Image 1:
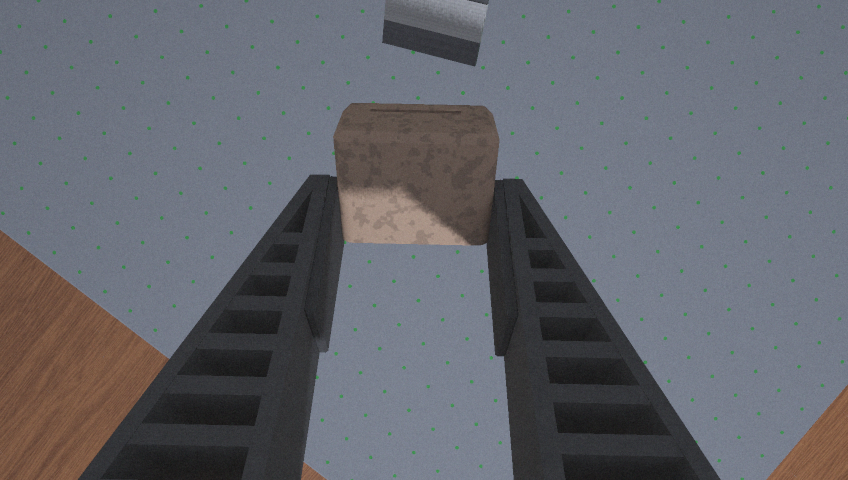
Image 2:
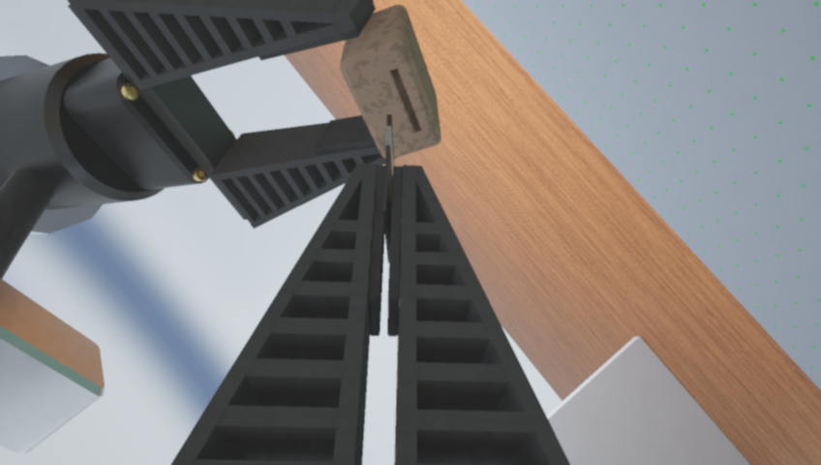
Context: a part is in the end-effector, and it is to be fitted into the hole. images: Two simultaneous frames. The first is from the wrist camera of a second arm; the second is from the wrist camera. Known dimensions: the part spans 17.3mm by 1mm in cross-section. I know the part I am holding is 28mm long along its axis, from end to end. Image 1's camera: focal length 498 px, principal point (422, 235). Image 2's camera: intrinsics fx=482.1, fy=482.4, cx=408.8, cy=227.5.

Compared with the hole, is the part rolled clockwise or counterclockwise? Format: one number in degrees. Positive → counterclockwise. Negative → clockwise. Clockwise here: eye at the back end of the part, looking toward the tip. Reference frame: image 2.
-18

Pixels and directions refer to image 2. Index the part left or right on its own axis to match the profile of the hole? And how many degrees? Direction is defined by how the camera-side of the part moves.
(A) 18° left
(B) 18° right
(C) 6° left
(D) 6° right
A

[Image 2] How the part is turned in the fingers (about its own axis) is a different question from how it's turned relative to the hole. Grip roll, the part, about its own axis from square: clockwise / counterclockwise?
Counterclockwise

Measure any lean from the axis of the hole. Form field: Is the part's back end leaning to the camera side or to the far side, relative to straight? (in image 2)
The back end leans 8° to the far side.

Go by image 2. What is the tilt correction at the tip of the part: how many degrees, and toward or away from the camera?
8° away from the camera

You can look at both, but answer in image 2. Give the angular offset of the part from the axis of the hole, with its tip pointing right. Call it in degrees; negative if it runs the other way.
1

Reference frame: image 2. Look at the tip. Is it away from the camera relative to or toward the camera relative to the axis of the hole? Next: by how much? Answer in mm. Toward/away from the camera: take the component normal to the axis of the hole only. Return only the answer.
3.8 mm away
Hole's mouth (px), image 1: (415, 110)
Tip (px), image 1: (428, 53)
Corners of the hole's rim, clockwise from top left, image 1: (370, 107), (461, 109), (461, 112), (369, 110)
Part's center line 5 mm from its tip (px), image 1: (432, 24)
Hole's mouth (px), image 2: (406, 102)
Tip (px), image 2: (391, 143)
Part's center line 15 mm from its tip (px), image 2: (389, 191)
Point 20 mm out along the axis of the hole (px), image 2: (408, 149)
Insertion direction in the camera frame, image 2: [-0.02, -0.70, 0.72]
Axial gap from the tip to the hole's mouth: 12.2 mm
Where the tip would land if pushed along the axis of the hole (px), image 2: (391, 116)
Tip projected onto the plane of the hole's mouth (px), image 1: (426, 119)

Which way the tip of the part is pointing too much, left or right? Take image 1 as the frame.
It points too much to the left.
